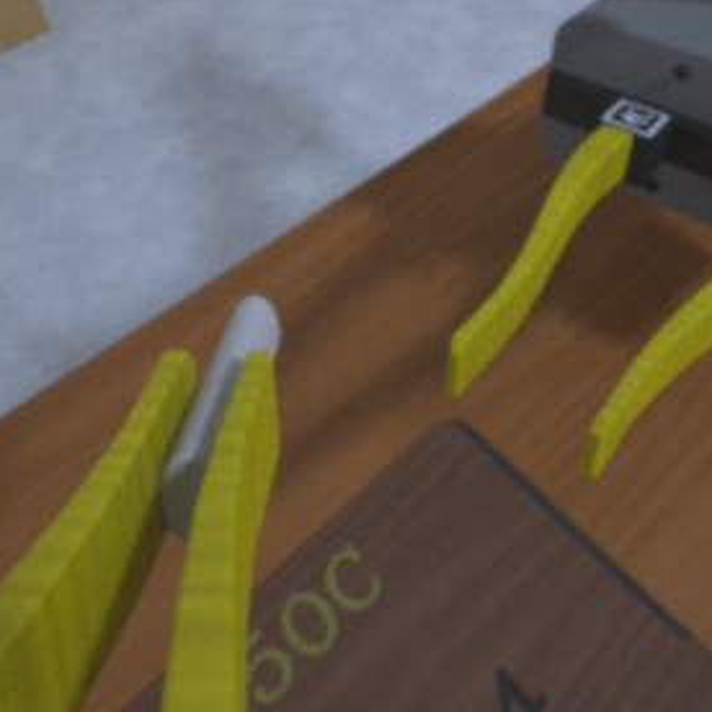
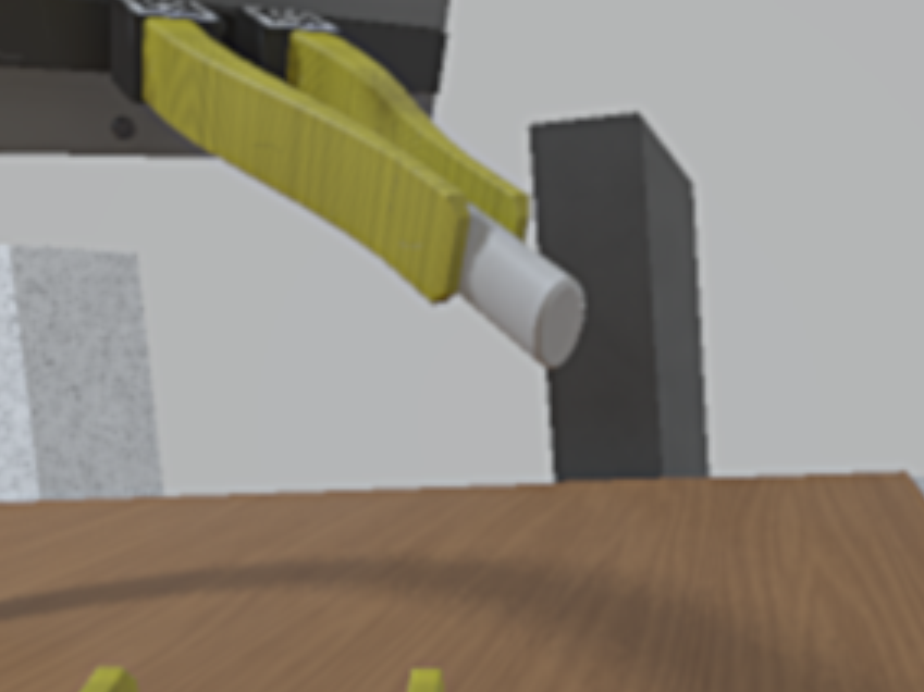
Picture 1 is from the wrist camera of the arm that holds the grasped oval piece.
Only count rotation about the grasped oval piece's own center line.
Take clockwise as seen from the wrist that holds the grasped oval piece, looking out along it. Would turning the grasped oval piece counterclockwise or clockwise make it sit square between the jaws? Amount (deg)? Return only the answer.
Counterclockwise, 3.7°
